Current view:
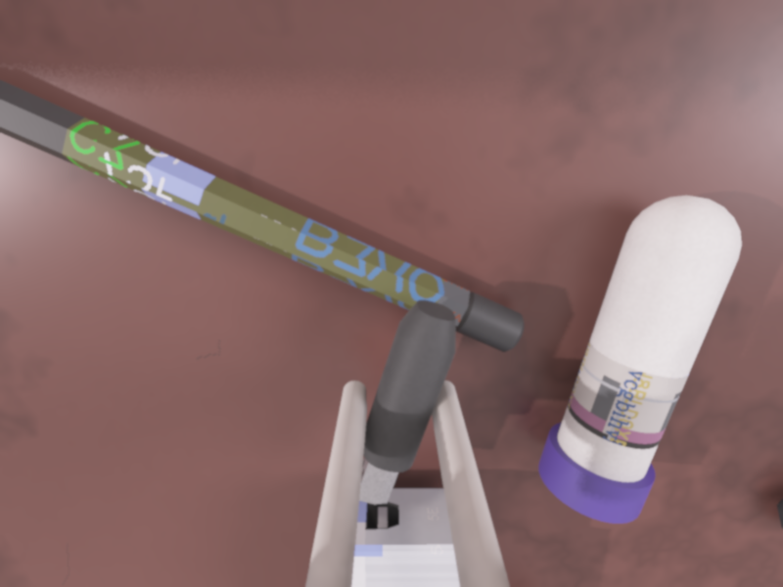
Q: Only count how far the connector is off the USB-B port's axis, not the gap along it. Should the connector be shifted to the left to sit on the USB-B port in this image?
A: No
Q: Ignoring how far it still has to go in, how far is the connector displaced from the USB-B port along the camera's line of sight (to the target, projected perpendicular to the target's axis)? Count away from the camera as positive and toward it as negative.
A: -2.4 mm
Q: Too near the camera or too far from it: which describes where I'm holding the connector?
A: Too near the camera.
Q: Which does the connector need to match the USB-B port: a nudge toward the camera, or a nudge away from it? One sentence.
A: It needs a nudge away from the camera.
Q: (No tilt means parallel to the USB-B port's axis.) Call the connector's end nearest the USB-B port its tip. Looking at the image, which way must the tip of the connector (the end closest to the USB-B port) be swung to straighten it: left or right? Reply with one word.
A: right
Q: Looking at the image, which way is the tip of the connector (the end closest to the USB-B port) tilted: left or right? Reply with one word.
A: left
